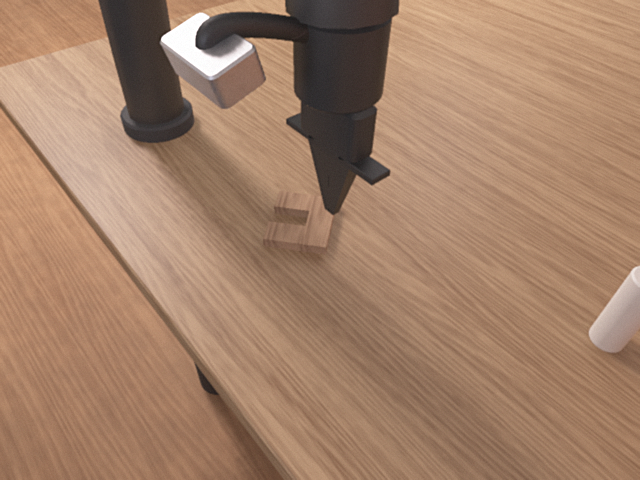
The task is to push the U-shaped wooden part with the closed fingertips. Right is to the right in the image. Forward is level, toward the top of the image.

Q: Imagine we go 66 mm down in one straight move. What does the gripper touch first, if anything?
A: Nothing
